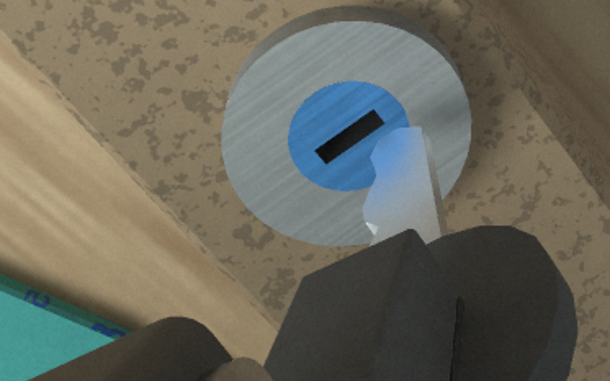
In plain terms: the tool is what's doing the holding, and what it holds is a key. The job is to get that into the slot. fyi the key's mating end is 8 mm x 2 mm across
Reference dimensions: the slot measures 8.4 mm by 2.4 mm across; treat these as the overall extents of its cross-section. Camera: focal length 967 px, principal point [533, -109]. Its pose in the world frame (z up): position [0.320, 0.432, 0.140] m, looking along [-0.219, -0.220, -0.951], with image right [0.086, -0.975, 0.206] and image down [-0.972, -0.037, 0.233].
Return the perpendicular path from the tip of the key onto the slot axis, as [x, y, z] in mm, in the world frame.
[-1.5, 4.6, 0.0]
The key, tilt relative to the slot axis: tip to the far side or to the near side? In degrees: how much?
far side, 3°
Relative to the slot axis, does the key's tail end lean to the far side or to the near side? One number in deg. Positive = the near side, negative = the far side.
3
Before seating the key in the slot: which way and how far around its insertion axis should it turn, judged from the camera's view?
counterclockwise 4°
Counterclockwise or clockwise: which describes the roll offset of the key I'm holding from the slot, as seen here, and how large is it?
Clockwise, 4°.
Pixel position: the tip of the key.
[392, 140]
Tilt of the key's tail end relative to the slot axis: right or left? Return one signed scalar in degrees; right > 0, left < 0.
-1
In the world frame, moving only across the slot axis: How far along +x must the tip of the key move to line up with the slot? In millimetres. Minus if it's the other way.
-2
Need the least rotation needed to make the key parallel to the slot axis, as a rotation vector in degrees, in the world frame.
[1, -2, 0]
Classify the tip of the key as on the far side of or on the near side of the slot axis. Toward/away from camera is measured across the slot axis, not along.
near side
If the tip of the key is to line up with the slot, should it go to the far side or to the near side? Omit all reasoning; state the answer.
far side
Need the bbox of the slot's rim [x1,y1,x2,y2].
[313, 108, 385, 164]
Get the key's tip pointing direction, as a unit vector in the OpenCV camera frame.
[-0.19, -0.19, 0.96]
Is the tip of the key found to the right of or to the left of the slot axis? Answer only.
right
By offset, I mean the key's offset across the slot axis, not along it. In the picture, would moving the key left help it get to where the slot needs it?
Yes
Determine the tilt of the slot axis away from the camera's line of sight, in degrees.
27°
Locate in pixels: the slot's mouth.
[349, 136]
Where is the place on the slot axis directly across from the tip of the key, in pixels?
[350, 153]
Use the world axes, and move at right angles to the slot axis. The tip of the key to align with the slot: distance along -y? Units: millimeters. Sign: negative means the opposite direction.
-5
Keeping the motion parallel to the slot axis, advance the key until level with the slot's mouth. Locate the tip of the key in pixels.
[390, 124]
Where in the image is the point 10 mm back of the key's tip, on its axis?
[397, 182]
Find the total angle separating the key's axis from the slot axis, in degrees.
3°
